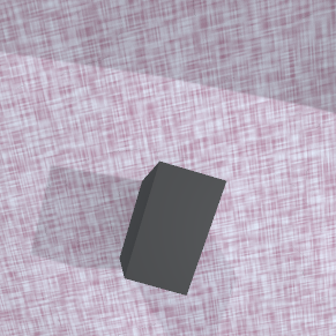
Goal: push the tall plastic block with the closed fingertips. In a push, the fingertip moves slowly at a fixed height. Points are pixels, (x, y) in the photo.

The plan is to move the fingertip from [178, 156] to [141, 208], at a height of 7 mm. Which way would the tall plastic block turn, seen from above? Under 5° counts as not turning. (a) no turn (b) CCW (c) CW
b
